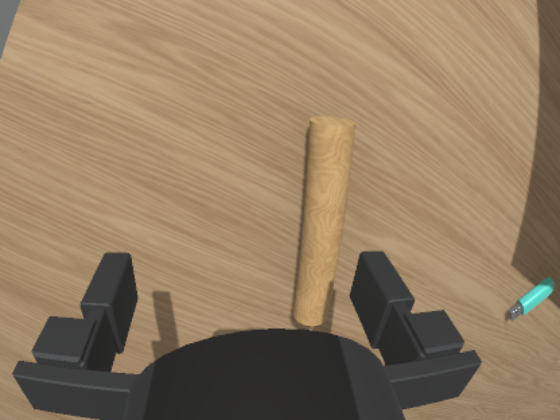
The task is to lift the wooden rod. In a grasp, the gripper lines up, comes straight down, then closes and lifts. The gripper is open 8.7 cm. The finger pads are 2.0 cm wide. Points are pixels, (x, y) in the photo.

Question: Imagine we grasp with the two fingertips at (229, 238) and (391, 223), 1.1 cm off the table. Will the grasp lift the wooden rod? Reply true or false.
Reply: true
